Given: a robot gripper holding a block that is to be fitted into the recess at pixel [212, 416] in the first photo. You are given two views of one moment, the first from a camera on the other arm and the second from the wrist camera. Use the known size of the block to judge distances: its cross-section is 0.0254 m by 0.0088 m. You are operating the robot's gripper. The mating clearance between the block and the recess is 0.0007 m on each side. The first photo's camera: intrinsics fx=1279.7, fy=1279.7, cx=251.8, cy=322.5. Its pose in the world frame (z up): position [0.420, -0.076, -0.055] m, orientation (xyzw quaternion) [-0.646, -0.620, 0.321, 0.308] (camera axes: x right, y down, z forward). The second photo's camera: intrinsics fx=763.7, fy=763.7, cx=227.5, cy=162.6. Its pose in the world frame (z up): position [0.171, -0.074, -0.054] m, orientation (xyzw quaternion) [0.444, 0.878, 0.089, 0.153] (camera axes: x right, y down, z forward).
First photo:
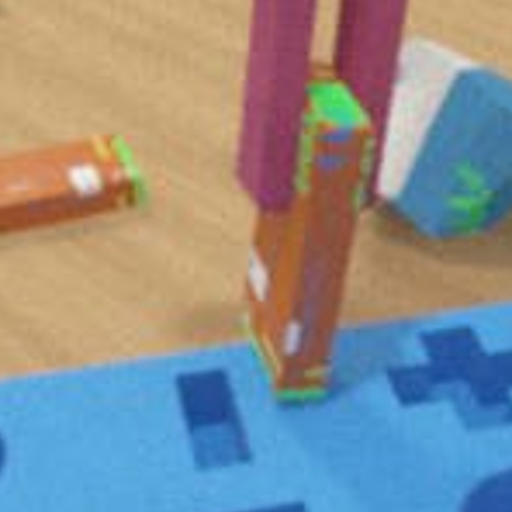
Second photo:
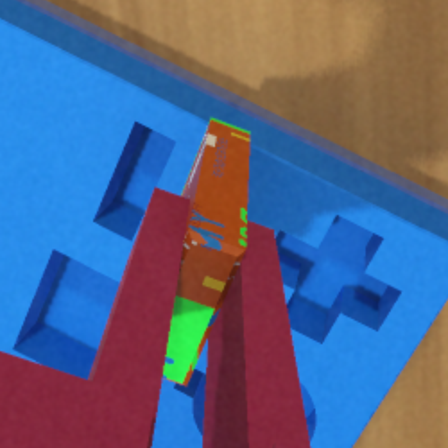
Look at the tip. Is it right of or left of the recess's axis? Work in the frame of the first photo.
Right

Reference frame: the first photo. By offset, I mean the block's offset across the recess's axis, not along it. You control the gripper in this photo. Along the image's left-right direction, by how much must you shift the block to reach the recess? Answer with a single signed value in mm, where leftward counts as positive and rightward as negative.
+12.9 mm

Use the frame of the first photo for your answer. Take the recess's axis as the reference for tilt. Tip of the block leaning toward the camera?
Yes

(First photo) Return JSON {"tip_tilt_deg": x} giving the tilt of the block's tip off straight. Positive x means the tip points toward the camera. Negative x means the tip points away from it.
{"tip_tilt_deg": 1.9}

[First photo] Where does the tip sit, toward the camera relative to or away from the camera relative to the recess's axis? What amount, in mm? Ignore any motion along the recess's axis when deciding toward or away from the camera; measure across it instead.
13.0 mm away

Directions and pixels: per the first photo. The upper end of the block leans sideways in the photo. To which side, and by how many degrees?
Right, 9.2°

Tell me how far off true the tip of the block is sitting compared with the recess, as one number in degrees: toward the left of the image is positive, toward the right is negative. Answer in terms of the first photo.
9.2°
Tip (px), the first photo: (279, 358)
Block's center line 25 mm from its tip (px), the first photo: (299, 246)
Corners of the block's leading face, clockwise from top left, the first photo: (246, 323), (279, 321), (315, 396), (279, 399)
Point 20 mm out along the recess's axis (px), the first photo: (206, 329)
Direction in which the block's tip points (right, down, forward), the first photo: [-0.13, 0.81, 0.57]
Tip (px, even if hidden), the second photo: (209, 175)
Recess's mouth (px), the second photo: (133, 182)
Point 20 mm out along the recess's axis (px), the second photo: (102, 214)
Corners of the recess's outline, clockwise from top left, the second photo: (135, 120), (176, 141), (131, 241), (92, 221)
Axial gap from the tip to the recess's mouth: 2.2 mm
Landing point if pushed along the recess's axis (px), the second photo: (212, 172)
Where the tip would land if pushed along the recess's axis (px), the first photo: (280, 368)

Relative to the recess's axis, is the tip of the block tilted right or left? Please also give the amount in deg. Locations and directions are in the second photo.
8.6° left

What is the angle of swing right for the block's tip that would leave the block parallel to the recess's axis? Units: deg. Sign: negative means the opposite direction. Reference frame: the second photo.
8.6
